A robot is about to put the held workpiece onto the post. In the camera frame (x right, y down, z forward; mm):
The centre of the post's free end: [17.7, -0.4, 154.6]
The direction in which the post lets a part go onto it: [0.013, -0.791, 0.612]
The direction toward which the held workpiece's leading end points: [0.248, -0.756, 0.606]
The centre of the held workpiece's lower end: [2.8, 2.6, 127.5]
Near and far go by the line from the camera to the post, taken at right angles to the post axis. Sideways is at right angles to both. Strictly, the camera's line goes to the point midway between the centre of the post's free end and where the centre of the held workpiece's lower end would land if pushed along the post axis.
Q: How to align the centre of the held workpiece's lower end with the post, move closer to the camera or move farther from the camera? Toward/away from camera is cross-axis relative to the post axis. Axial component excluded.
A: farther
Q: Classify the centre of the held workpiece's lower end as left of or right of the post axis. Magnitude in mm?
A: left, 13.1 mm
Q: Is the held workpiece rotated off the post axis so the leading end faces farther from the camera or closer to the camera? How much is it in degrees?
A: farther, 2°
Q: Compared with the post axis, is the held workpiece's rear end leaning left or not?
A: yes
